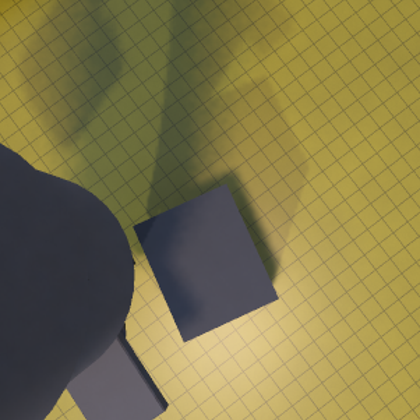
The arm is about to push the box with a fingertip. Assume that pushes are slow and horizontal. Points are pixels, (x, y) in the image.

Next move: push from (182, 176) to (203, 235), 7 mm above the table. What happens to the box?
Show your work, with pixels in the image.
In the image, it goes mostly down.
The center of mass is at (209, 259).
The push's line passes through the center of mass.
Pushing down, through the center of mass, slides it with almost no turn.
Answer: It slides along with almost no turn.
